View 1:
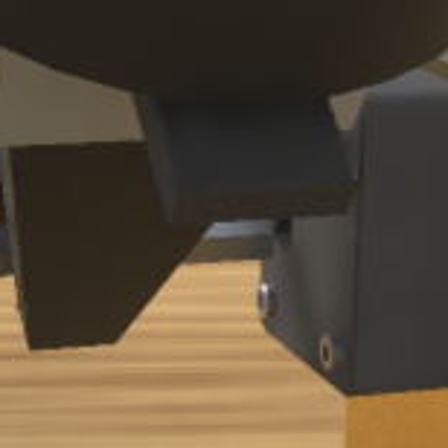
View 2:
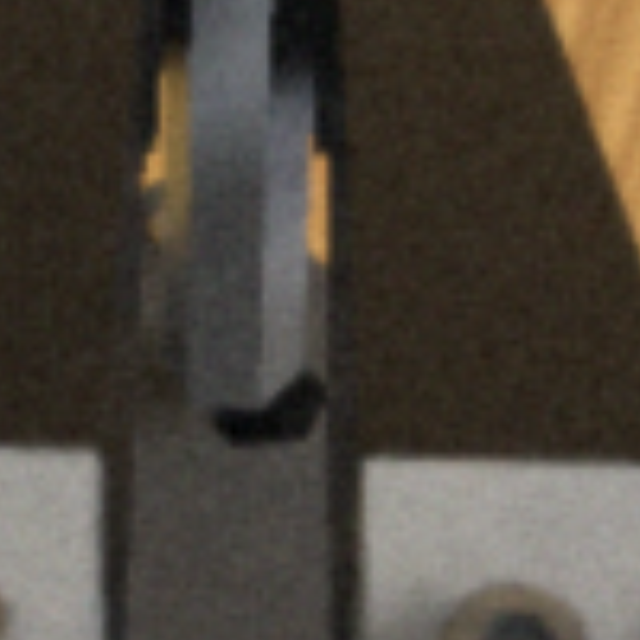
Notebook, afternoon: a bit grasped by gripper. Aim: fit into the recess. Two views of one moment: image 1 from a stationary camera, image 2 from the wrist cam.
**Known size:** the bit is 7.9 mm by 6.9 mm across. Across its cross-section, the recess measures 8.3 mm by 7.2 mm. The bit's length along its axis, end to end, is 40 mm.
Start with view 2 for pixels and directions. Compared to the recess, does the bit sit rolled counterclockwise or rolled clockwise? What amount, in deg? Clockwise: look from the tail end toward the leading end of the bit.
16° clockwise

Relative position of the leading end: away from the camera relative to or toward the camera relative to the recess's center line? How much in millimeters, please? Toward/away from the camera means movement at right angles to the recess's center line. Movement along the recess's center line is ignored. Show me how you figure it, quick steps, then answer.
View 2: leading end at (232, 365), recess at (259, 395)
View 1: leading end at (267, 233), recess at (283, 224)
Let g be the gap along the axis, d the offset away from view 2's camera, and s the offset to the right in view 2
s ≈ -1.6 mm
In view 2 it looks 1.6 mm out along the axis: 0.65 g + 0.76 d + 0.01 s = 1.6
In view 1 it looks 2.3 mm out along the axis: 0.94 g + 0.27 d + 0.2 s = 2.3
Solving: g = 2.9 mm, d = -0.3 mm
Answer: 0.3 mm toward

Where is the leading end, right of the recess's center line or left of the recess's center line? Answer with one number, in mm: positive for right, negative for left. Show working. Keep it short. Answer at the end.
Leading end at (232, 365), recess at (259, 395)
Gap along the axis ≈ 2.8 mm
Pushed straight in, it lands at (231, 398)
Its miss has a component of 27.5 px left
Scale that way ≈ 17.57 px/mm
Offset = 27.5 / 17.57 = 1.6 mm
Answer: -1.6
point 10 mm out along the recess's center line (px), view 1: (213, 228)
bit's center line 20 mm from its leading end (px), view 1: (125, 242)
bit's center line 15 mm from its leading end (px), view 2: (235, 176)
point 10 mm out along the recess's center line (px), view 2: (262, 274)
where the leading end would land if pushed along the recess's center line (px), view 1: (286, 232)

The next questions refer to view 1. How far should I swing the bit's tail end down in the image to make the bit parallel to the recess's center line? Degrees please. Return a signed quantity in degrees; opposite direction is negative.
0
